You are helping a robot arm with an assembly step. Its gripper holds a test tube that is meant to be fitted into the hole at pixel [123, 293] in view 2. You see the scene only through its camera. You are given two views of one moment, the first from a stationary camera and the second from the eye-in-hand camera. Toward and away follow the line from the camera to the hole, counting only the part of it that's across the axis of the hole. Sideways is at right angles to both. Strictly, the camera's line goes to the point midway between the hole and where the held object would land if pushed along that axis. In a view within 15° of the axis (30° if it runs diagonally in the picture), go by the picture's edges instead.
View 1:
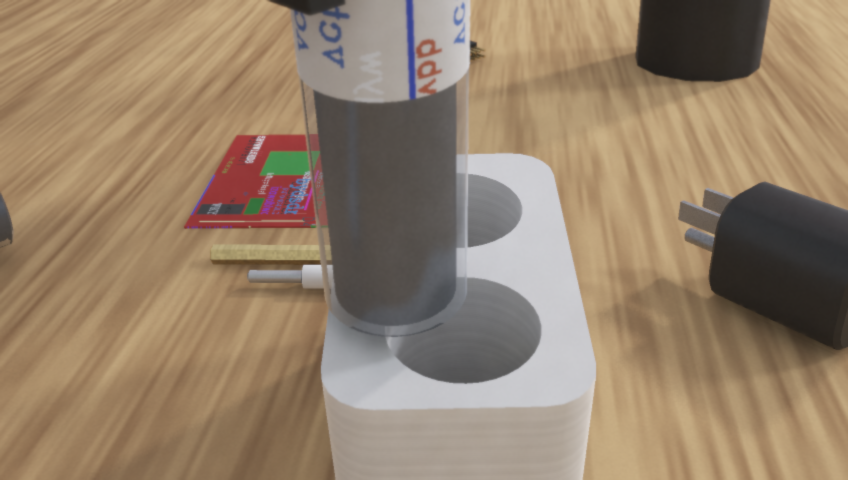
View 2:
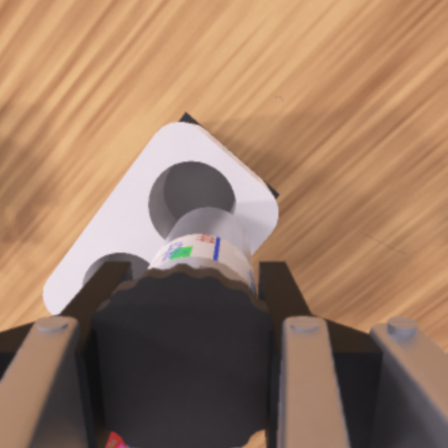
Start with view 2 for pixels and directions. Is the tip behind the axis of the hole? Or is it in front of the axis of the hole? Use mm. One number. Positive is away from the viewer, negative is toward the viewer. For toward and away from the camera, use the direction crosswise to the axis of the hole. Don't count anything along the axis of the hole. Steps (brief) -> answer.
View 2: tip at [209, 247], hole at [123, 293]
View 1: tip at [396, 291], hole at [456, 208]
Let g be the gap along the axis, d the offset away from view 2's camera, and s the offset to the right in view 2
s ≈ 20.9 mm
In view 2 it looks -29.5 mm out along the axis: 0.35 g + 0.93 d - 0.14 s = -29.5
In view 1 it looks -16.7 mm out along the axis: 0.82 g + 0.55 d - 0.15 s = -16.7
Solving: g = 3.5 mm, d = -29.9 mm
=> -29.9
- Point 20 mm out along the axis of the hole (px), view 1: [456, 133]
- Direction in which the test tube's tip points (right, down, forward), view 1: [0.02, 0.80, 0.60]
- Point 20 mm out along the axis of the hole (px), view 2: [112, 311]
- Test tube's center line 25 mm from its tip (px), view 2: [205, 265]
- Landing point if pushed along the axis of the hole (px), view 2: [209, 245]
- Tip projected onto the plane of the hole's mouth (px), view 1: [397, 305]
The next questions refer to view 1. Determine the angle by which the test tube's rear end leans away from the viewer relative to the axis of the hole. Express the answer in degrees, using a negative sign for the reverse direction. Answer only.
0
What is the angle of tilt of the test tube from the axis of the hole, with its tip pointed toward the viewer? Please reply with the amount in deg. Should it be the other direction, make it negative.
0
